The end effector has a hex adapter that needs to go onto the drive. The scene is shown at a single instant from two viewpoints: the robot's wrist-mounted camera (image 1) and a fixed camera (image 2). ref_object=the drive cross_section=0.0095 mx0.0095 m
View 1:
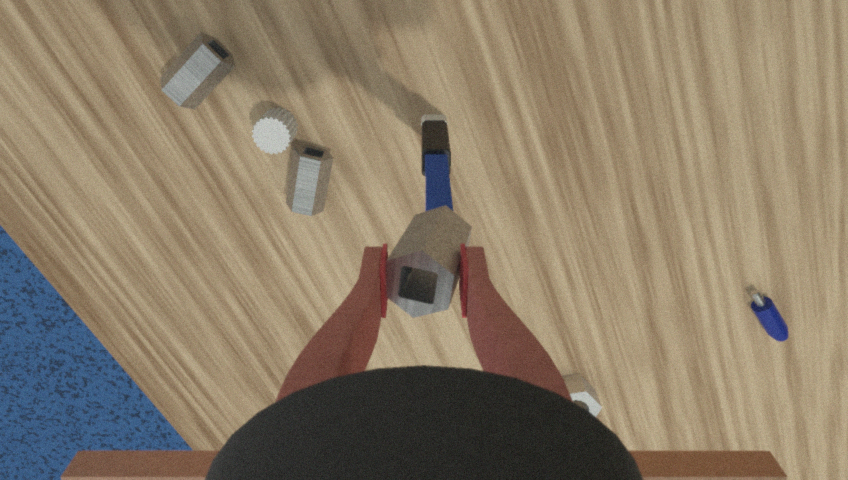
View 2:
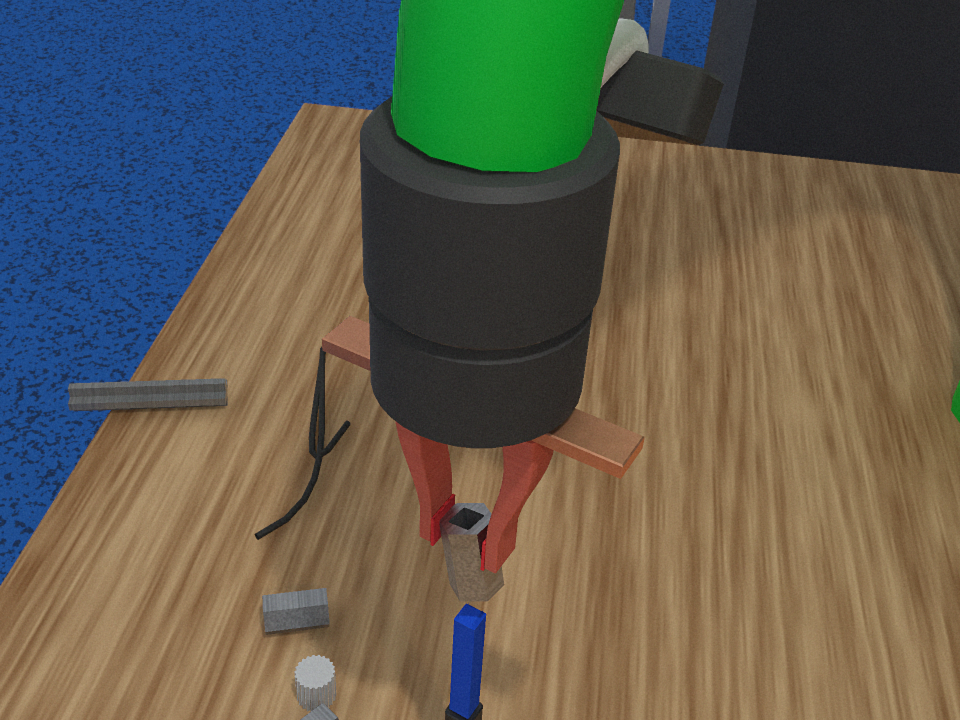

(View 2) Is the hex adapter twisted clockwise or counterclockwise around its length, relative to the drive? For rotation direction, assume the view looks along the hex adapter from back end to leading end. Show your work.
Across its leading end, its midline runs from (458, 577) to (496, 593)
Matched to the drive, that would run from (456, 578) to (497, 591)
So it's rolled about 7° clockwise
So: clockwise

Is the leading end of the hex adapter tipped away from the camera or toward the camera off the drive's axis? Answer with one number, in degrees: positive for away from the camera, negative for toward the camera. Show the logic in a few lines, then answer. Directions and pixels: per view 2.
Leading end at (477, 585)
30 mm back along its center line: (467, 523)
If it were straight, that would be at (480, 531)
The difference has a component of 8.6 px away from the camera
At about 2.04 px/mm, that's 8.6 / 2.04 = 4.2 mm
Its back end leans asin(4.2 / 30) = 8° that way, so its leading end points toward the camera
So: -8

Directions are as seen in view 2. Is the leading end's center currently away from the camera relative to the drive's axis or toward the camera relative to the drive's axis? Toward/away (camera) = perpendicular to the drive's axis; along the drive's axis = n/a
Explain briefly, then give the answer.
View 2: leading end at (477, 585), drive at (470, 613)
View 1: leading end at (441, 235), drive at (439, 227)
Let g be the gap along the axis, d the offset away from view 2's camera, and s the offset to the right in view 2
s ≈ 1.8 mm
In view 2 it looks 10.7 mm out along the axis: 0.62 g + 0.78 d = 10.7
In view 1 it looks 2.6 mm out along the axis: 0.45 g - 0.82 d - 0.37 s = 2.6
Solving: g = 13.2 mm, d = 3.2 mm
So: away

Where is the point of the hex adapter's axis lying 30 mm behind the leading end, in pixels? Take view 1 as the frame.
(419, 281)

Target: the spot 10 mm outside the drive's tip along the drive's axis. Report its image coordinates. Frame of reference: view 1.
(440, 240)

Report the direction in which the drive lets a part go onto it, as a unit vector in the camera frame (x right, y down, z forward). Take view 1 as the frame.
[0.00, -0.47, 0.88]

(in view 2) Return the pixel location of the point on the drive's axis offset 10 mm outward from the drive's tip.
(471, 597)

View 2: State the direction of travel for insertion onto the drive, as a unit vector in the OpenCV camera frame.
[-0.04, 0.78, 0.63]

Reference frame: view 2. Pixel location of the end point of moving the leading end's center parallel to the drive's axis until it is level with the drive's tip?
(475, 607)

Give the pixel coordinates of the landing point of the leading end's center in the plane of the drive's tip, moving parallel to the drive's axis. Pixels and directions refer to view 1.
(440, 217)

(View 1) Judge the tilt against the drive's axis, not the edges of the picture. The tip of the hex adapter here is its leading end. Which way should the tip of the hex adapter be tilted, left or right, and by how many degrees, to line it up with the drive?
Left, 13 degrees
